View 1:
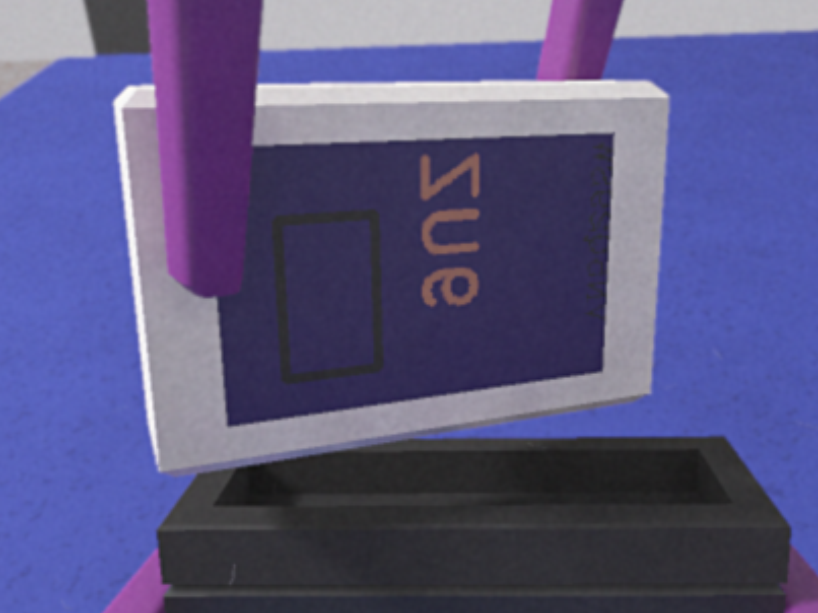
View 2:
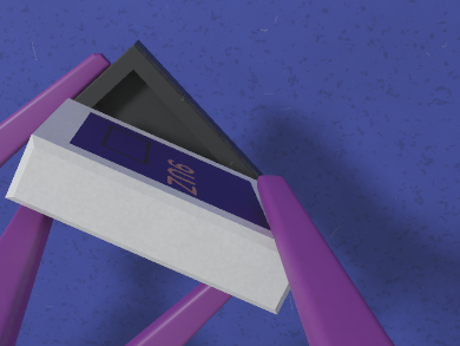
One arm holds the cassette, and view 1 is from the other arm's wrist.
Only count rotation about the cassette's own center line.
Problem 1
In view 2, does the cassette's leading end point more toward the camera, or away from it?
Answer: away
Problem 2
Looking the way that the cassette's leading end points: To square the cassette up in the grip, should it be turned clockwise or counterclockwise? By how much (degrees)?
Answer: counterclockwise, 25°
